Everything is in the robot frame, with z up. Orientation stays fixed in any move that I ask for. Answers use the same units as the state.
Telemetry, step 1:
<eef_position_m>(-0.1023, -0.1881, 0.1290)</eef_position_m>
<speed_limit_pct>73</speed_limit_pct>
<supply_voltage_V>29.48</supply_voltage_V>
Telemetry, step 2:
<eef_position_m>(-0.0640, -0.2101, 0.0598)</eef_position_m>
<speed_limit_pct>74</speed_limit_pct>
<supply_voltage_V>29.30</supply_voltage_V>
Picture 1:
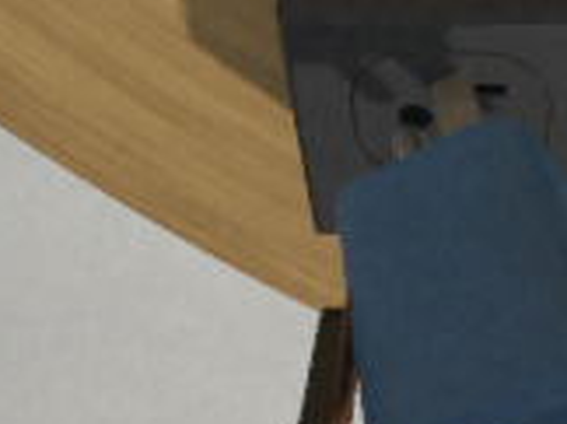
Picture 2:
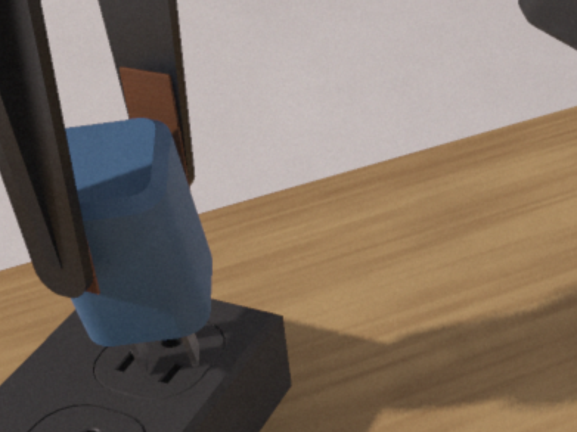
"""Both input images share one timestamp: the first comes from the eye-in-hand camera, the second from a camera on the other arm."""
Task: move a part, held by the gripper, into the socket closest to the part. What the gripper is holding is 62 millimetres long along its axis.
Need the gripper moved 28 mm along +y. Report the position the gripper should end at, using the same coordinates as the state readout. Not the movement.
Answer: (-0.0640, -0.1821, 0.0598)

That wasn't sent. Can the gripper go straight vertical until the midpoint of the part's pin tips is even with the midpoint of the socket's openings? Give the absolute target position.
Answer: (-0.0640, -0.2101, 0.0567)

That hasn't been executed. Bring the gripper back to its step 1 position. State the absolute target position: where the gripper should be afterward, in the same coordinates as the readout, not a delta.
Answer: (-0.1023, -0.1881, 0.1290)
